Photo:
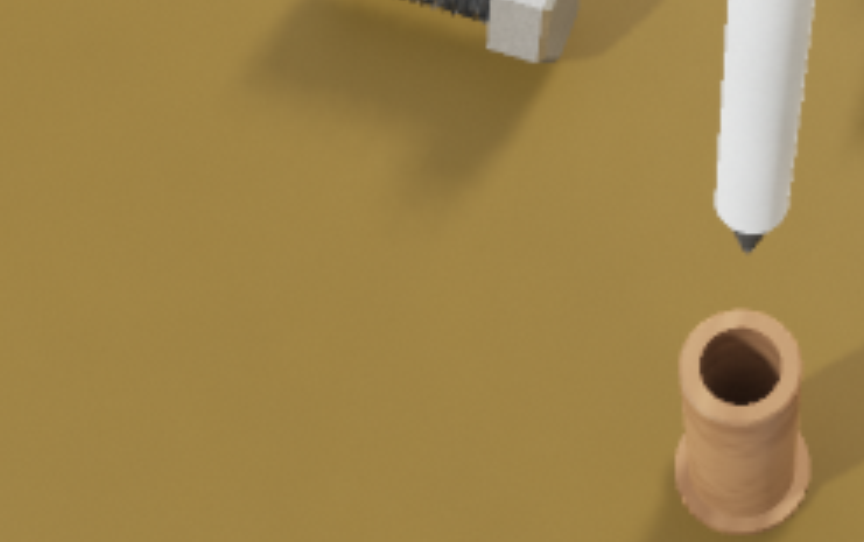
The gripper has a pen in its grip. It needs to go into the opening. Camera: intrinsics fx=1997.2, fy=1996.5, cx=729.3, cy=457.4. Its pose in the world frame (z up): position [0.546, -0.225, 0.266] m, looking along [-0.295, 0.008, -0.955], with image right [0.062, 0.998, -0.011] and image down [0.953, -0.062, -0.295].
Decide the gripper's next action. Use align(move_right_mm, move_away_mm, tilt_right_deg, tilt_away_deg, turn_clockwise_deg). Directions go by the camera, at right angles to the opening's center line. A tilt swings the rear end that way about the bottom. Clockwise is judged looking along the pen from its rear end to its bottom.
align(-0.9, -3.3, -3, -6, 0)
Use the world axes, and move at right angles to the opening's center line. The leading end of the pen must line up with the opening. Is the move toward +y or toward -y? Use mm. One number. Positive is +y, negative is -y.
-1
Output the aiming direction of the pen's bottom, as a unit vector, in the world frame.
[0.10, -0.06, -0.99]
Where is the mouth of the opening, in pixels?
x=740, y=366
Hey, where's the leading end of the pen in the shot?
x=747, y=251
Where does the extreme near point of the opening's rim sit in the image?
x=741, y=405
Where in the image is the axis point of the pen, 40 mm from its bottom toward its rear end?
x=768, y=28
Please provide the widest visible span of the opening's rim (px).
83 px
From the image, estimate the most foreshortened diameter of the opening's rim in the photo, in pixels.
77 px
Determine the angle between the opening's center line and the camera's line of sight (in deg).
19.8°
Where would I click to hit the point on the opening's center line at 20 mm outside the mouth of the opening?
x=739, y=304
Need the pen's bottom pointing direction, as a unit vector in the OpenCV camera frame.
[-0.04, 0.39, 0.92]
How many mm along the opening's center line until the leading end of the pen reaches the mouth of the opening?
27 mm
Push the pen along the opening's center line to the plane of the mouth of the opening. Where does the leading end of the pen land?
x=747, y=340
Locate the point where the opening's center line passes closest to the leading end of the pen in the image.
x=739, y=279
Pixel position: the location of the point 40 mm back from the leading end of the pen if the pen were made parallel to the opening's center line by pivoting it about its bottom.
x=746, y=70
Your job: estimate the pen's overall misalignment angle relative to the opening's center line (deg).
6.7°
